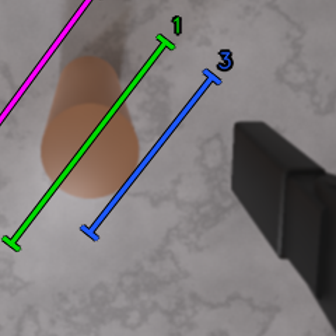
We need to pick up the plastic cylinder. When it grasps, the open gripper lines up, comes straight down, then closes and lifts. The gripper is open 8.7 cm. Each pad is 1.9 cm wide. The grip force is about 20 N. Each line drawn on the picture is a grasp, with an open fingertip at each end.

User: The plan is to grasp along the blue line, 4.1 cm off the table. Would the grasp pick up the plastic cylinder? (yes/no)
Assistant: no
